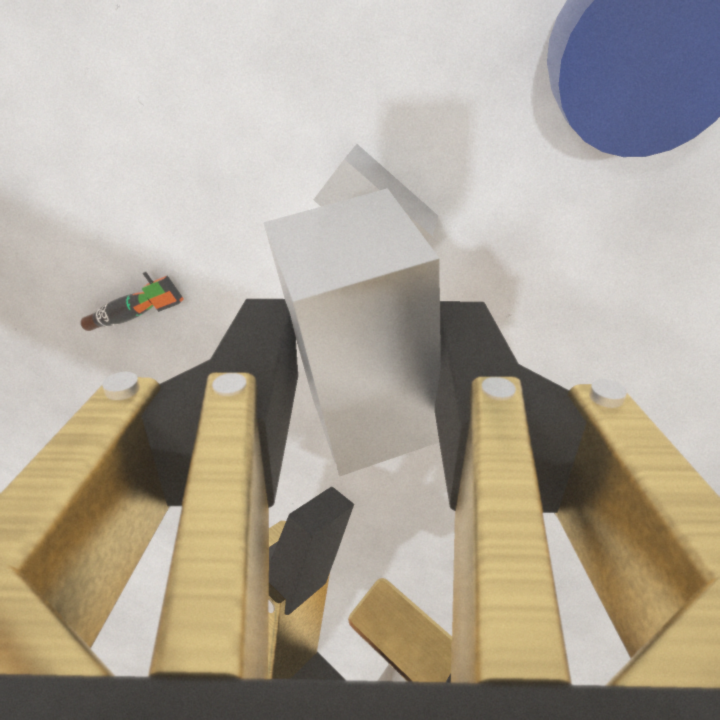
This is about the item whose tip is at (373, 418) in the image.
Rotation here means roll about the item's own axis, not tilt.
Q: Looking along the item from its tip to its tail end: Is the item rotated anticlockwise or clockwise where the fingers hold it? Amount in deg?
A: clockwise, 19°
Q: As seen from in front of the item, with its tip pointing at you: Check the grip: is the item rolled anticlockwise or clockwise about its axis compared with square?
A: clockwise
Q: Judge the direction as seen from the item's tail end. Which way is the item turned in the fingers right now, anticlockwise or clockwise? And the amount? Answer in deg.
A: anticlockwise, 19°
